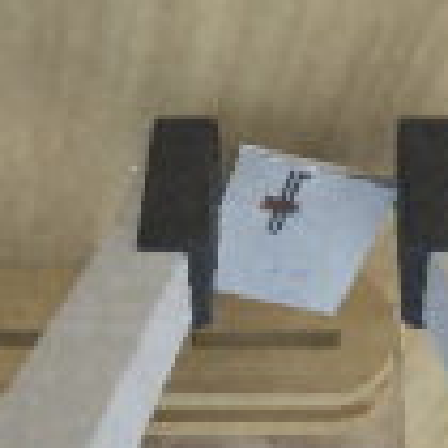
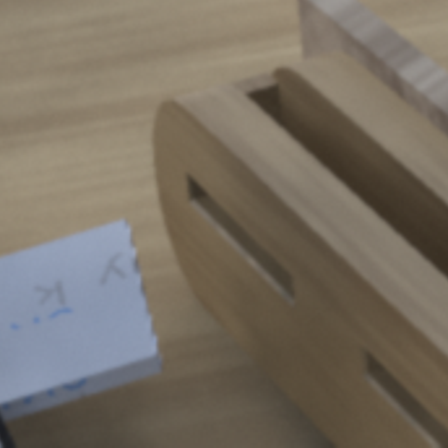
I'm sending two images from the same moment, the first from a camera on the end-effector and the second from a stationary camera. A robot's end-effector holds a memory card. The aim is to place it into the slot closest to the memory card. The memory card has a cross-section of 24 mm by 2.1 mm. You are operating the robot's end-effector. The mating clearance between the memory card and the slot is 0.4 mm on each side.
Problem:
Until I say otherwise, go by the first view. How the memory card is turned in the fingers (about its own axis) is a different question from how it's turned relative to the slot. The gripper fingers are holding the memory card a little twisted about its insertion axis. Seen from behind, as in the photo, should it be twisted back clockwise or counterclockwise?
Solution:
Counterclockwise
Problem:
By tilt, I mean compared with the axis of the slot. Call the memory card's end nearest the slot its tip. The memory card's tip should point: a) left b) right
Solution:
b
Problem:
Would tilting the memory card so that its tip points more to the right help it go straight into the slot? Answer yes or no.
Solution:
yes
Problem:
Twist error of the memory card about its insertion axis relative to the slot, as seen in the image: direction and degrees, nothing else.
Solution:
clockwise 3°
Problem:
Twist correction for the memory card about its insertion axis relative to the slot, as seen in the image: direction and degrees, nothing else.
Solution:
counterclockwise 3°
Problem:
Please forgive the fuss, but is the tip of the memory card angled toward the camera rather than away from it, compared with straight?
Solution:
Yes
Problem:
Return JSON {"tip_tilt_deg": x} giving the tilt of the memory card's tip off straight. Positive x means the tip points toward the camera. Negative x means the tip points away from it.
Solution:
{"tip_tilt_deg": 9}
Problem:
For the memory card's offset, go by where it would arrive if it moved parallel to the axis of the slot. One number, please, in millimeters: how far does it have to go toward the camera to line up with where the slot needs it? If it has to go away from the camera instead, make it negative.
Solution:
+2.6 mm
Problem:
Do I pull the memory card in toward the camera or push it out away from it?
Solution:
Pull it in toward the camera, 2.6 mm.
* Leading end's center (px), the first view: (263, 295)
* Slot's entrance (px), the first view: (265, 338)
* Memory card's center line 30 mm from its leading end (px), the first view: (317, 175)
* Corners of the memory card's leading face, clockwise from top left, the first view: (191, 275), (334, 305), (333, 315), (190, 286)
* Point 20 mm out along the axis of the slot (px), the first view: (262, 282)
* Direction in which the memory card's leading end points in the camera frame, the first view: [-0.29, 0.64, 0.71]
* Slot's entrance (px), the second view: (239, 238)
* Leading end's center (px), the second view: (144, 292)
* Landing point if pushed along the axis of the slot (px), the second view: (242, 261)
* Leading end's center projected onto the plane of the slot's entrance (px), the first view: (265, 324)
